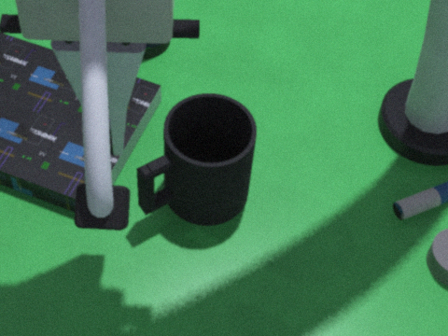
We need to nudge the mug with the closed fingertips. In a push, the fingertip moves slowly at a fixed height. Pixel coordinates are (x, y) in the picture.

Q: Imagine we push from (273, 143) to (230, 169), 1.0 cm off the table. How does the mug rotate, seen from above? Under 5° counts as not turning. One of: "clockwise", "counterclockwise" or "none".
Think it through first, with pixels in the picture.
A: In the picture, it goes mostly left.
The center of mass is at (201, 167). Projected to the push's height, it's at (200, 186).
The push's line passes through the center of mass.
Pushing left, through the center of mass, slides it with almost no turn.
Answer: none
